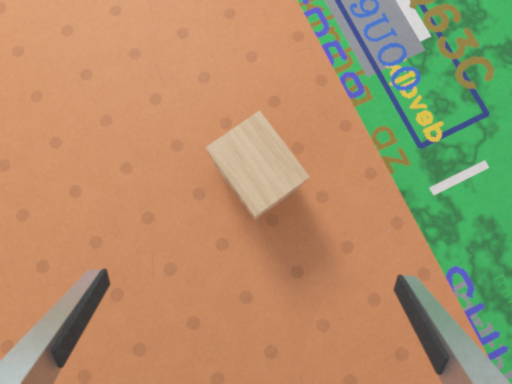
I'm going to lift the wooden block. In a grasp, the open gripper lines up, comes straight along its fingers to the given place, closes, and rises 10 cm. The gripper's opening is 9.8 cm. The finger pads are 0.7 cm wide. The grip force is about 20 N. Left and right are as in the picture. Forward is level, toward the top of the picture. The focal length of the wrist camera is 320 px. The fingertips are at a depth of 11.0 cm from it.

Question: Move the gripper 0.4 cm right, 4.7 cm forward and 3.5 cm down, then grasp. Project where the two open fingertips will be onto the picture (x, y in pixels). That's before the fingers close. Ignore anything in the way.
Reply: [157, 163] and [365, 167]

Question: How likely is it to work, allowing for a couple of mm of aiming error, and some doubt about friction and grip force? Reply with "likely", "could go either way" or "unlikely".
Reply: likely

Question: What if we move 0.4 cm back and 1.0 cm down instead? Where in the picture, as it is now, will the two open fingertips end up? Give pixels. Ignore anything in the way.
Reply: [120, 284] and [383, 289]

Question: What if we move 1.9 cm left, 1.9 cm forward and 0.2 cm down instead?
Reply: [61, 220] and [337, 226]
